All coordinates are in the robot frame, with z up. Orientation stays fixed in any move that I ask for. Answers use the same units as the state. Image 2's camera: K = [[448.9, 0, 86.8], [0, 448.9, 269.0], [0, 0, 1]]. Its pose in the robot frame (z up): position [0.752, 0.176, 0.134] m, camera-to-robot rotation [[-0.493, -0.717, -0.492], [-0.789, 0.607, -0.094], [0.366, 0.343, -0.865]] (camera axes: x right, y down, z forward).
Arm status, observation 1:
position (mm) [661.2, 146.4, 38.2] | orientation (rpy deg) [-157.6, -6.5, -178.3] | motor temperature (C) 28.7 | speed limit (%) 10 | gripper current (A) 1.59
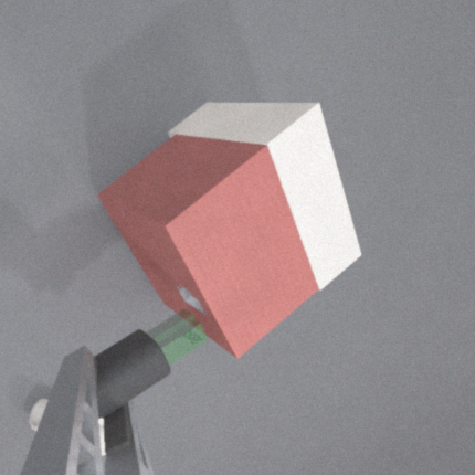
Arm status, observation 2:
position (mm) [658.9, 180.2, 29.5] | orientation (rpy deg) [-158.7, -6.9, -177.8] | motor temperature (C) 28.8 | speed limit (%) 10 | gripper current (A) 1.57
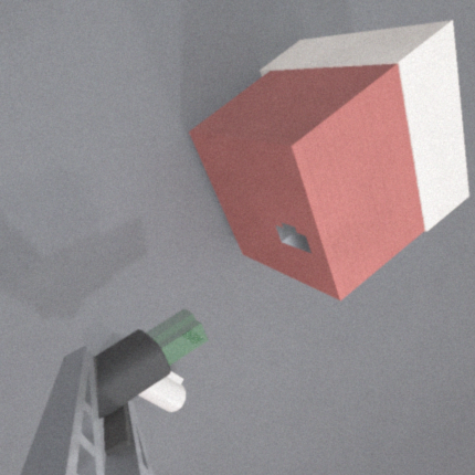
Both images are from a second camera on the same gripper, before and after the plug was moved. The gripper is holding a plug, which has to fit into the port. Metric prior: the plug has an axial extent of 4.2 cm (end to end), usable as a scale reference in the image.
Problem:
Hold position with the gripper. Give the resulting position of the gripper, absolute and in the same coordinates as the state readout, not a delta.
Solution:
[658.9, 180.2, 29.5]
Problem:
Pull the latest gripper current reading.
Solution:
1.57 A
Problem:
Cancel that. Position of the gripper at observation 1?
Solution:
[661.2, 146.4, 38.2]
